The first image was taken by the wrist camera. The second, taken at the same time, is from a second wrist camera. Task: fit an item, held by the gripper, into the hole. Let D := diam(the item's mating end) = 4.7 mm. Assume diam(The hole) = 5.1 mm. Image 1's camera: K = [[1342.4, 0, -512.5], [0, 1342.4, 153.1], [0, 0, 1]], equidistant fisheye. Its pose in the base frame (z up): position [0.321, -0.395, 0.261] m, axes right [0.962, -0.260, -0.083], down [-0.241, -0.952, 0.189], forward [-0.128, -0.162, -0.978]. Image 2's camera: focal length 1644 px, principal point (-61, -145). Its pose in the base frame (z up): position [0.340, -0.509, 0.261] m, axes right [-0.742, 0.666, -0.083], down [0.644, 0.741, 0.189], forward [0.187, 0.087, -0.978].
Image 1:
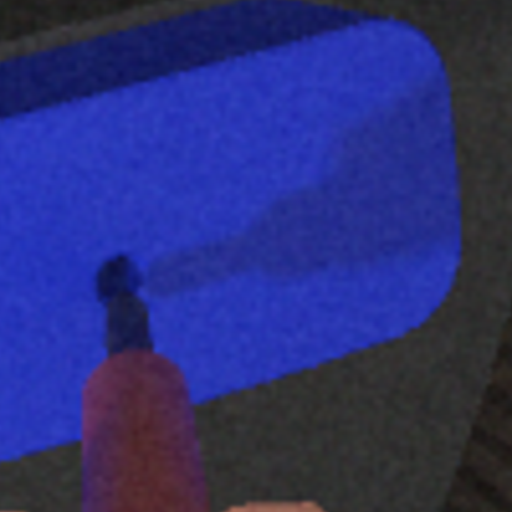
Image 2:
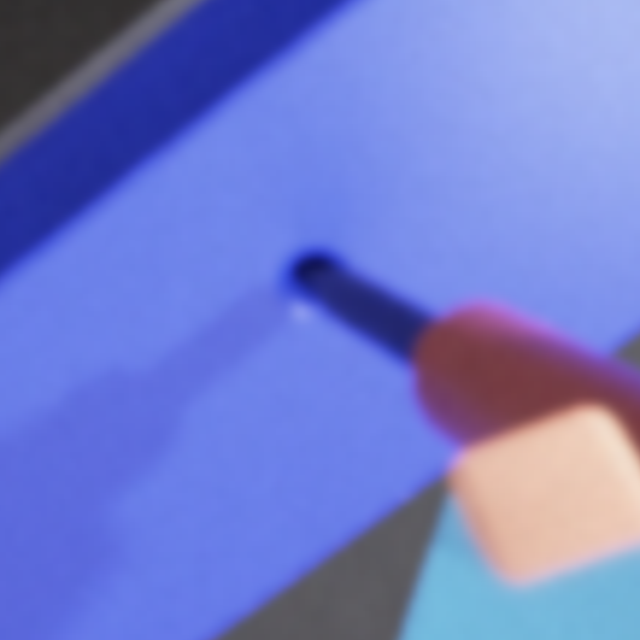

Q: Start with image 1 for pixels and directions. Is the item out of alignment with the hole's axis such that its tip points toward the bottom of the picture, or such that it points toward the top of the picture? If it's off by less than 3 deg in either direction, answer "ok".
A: up
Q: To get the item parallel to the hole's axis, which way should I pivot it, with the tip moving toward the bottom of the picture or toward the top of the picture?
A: down
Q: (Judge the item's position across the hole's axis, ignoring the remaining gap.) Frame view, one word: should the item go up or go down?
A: up
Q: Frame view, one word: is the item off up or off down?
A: down
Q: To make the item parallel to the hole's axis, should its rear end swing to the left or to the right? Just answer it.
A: right
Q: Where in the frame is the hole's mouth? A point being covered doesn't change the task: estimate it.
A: (123, 281)
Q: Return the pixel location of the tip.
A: (122, 290)
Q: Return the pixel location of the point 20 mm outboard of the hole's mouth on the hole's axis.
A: (196, 340)
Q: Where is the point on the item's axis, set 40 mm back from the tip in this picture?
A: (140, 458)
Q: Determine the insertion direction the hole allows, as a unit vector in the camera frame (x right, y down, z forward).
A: [0.08, -0.19, 0.98]
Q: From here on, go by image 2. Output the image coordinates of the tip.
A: (311, 275)
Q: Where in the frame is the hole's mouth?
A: (315, 284)
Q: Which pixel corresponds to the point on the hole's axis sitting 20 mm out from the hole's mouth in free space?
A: (354, 404)
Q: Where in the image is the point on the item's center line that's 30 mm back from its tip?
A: (487, 379)
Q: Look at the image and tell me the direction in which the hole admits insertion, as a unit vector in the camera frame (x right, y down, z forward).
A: [0.08, -0.19, 0.98]
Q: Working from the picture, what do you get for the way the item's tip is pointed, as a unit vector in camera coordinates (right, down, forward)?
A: [-0.17, 0.02, 0.99]
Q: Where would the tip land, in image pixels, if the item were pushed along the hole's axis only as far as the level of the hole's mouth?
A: (311, 274)
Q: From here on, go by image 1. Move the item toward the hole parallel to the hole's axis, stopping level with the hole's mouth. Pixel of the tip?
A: (122, 290)
